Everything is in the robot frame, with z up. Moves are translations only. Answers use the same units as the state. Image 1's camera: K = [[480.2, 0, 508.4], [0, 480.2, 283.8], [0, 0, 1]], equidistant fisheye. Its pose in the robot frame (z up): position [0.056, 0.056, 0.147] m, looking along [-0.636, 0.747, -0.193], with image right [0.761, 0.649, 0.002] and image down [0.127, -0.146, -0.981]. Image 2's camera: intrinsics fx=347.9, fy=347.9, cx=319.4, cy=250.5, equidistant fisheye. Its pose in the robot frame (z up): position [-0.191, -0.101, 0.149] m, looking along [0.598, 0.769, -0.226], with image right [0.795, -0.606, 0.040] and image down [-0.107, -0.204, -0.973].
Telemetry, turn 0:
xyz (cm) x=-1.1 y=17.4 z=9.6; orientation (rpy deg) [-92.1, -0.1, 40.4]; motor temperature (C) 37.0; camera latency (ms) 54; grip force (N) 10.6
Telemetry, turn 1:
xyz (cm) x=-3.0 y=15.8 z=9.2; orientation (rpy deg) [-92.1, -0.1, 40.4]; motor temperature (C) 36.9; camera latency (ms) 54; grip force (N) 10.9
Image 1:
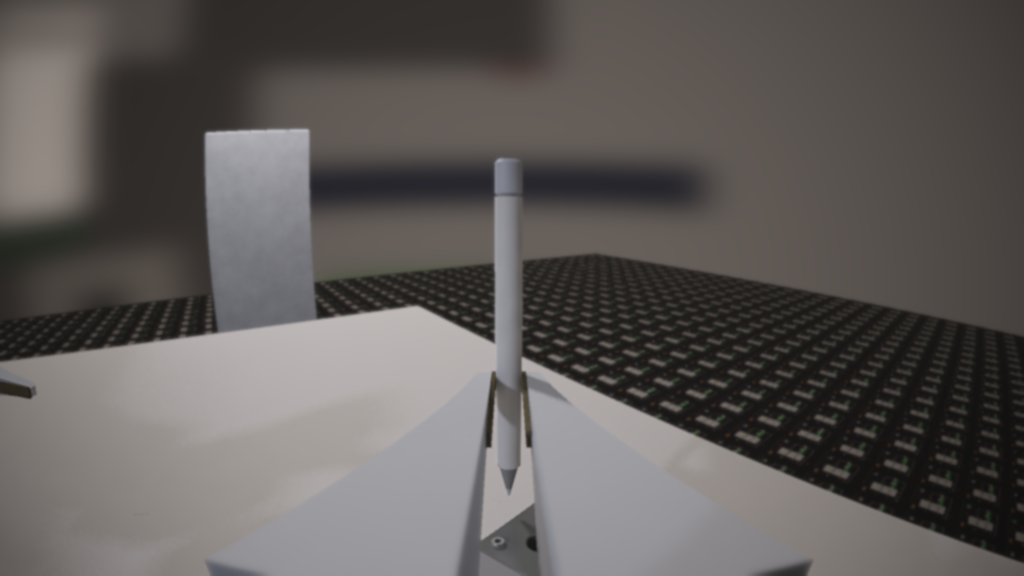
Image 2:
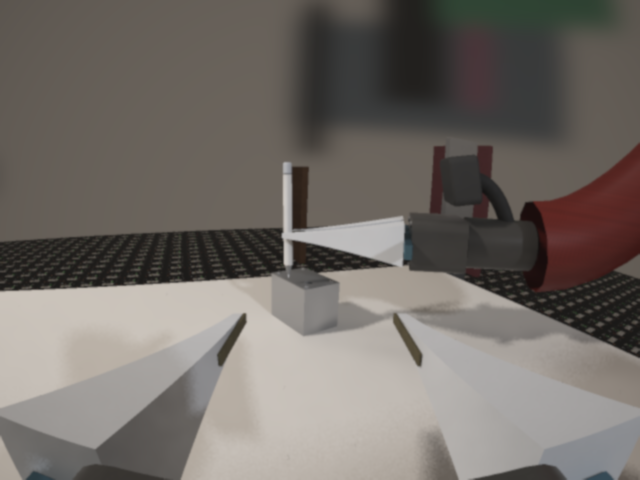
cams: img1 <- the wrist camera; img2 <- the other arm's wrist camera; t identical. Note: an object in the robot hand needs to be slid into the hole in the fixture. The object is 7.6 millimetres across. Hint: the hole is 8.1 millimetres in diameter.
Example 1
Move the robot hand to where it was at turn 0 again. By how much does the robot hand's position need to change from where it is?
x=1.9 y=1.6 z=0.4
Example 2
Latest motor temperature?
36.9 C
